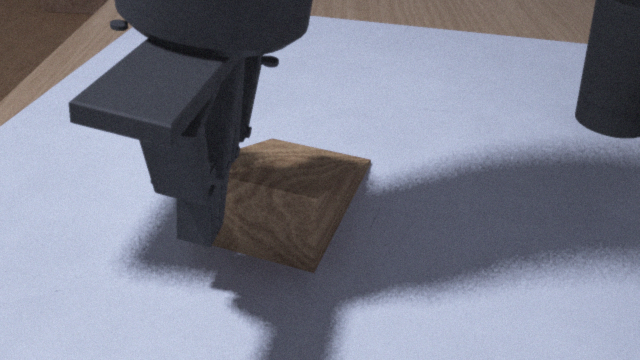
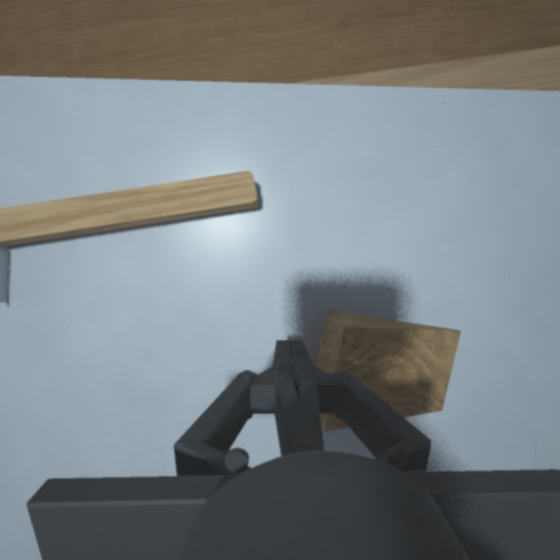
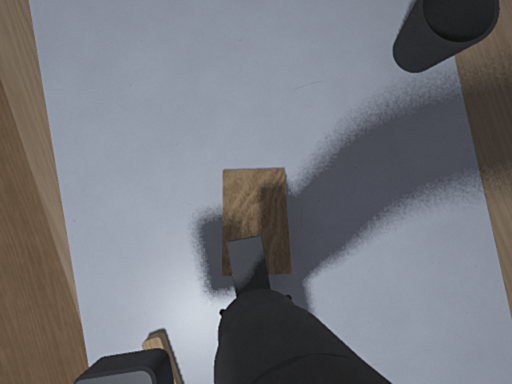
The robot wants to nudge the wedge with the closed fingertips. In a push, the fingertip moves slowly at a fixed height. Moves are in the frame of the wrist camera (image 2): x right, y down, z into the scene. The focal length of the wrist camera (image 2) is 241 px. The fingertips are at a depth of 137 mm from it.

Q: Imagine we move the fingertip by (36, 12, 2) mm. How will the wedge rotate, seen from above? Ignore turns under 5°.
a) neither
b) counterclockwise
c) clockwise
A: a
